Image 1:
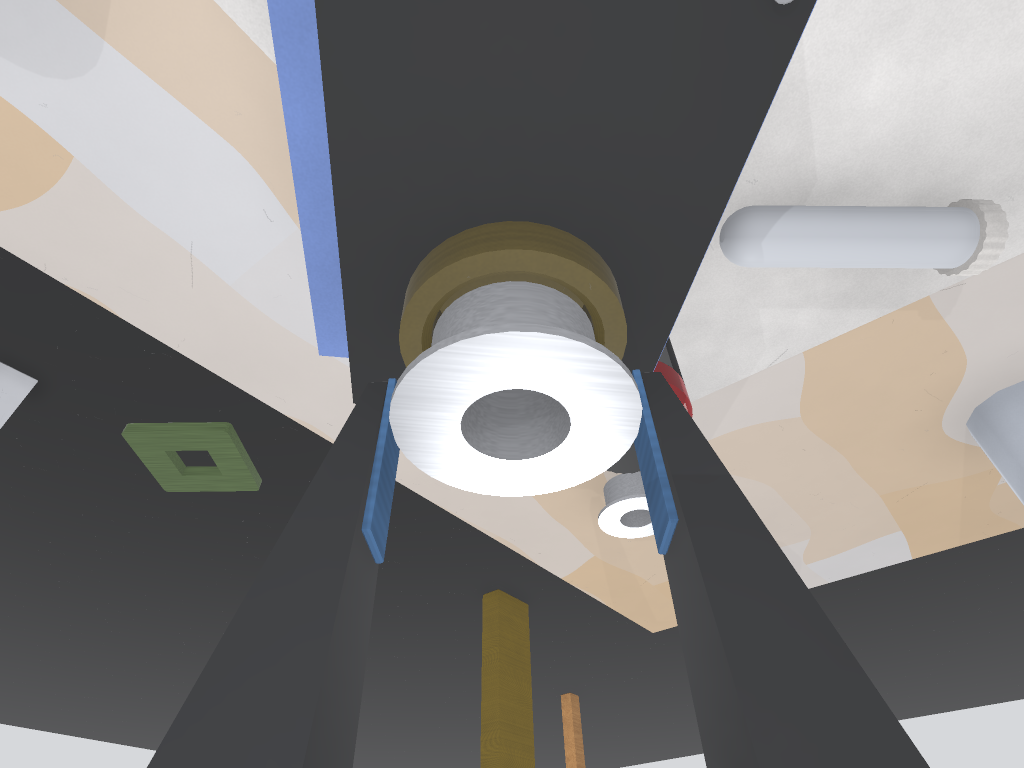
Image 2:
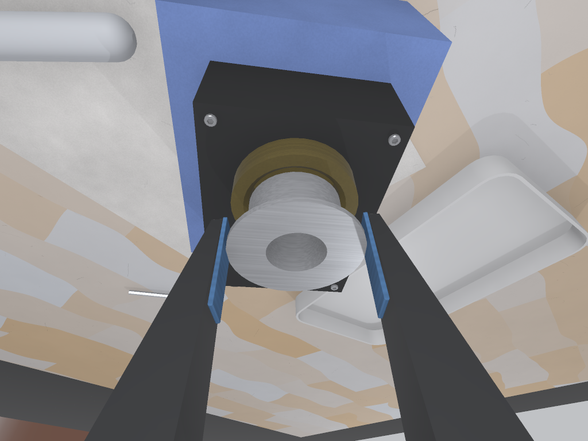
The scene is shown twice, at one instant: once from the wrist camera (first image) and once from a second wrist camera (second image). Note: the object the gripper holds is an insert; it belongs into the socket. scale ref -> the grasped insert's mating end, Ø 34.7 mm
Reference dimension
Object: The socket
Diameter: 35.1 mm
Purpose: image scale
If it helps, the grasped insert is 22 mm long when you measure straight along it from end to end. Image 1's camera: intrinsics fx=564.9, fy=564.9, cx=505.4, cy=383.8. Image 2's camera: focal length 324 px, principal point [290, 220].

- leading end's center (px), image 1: [513, 348]
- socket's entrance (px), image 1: [513, 347]
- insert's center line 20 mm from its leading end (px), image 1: [515, 419]
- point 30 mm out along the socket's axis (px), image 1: [517, 461]
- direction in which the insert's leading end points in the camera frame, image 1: [-0.01, -0.72, 0.70]
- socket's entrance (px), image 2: [294, 207]
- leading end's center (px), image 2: [294, 208]
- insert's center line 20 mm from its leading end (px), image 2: [296, 248]
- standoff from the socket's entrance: 0 mm
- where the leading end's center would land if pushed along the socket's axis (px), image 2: [294, 207]
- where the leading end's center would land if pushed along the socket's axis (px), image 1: [513, 347]
